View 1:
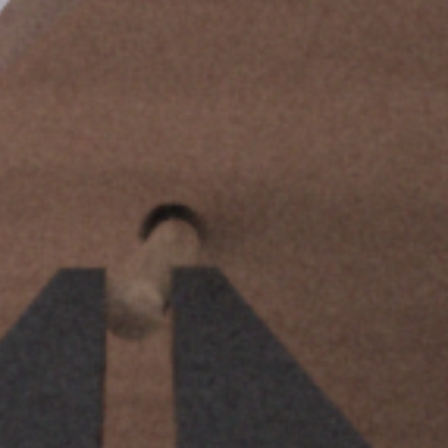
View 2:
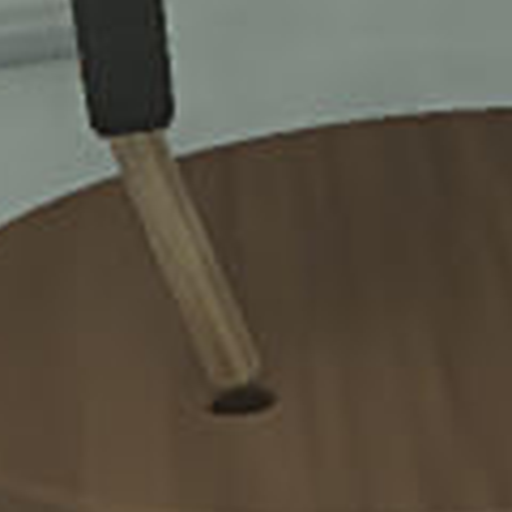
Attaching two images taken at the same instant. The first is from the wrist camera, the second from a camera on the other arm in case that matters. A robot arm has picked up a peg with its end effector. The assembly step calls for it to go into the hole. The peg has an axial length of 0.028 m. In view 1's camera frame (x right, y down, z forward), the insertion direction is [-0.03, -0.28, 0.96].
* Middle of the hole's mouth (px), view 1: (172, 233)
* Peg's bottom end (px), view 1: (174, 243)
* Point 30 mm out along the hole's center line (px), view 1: (184, 415)
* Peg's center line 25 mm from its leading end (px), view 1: (138, 301)
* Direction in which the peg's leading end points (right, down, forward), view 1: [0.09, -0.02, 1.00]
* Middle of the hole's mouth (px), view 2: (241, 400)
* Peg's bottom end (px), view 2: (236, 372)
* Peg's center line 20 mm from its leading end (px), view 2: (143, 155)
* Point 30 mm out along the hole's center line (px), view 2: (198, 27)
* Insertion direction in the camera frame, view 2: [0.11, 0.89, 0.44]
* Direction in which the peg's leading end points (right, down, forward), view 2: [0.35, 0.76, 0.54]
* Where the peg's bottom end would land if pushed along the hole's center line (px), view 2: (239, 400)
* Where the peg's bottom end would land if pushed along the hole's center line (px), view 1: (174, 231)
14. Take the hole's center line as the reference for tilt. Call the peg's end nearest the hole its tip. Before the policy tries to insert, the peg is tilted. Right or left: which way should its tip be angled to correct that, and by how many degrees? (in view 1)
Left, 6 degrees
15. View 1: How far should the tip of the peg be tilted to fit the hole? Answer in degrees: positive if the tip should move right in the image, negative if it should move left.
-6°
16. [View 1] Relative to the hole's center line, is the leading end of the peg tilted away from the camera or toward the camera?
Away
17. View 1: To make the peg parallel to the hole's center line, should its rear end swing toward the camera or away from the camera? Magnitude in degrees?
Away, 15°
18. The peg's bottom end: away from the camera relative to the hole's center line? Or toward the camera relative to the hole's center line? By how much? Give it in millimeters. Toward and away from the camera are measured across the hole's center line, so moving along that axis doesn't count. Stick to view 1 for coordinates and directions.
0 mm
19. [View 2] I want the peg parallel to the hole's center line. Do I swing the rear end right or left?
Right
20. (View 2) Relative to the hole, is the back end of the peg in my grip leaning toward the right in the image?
No
